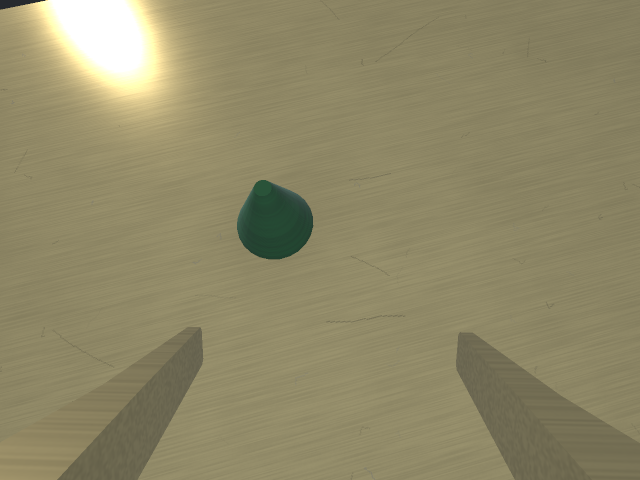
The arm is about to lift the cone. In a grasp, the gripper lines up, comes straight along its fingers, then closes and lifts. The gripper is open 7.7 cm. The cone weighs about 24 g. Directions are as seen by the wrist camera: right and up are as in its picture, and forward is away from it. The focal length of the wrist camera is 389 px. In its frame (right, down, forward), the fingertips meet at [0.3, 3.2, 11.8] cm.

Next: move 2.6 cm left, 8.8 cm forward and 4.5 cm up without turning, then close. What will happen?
It's held firmly, and lifts cleanly.

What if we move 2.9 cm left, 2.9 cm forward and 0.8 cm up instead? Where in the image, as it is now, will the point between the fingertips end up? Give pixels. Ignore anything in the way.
[250, 303]

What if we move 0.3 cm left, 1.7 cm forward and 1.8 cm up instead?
[318, 281]
